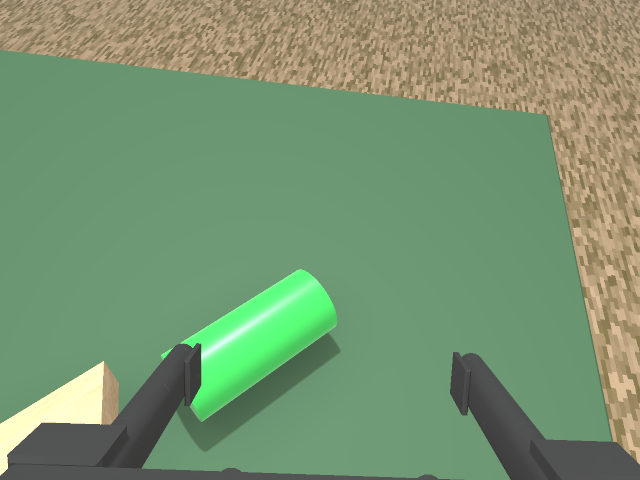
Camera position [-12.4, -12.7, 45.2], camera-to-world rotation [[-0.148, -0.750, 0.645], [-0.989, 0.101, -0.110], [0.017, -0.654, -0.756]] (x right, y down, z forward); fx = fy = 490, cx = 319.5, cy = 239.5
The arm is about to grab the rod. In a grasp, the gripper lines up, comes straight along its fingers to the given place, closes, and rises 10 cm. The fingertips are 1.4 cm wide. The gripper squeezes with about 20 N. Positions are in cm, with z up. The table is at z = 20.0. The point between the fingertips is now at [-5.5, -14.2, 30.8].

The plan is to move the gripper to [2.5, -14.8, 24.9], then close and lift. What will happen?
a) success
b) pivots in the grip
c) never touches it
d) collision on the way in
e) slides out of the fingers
c

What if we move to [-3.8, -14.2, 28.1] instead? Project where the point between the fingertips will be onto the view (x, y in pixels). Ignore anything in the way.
[317, 360]

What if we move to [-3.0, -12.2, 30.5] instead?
[257, 316]

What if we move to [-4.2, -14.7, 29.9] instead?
[332, 344]

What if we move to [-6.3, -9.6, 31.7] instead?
[171, 401]

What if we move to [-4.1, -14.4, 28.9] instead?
[323, 356]

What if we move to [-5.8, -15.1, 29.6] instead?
[352, 391]

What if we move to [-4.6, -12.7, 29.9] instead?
[278, 363]

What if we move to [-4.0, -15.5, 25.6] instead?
[348, 388]
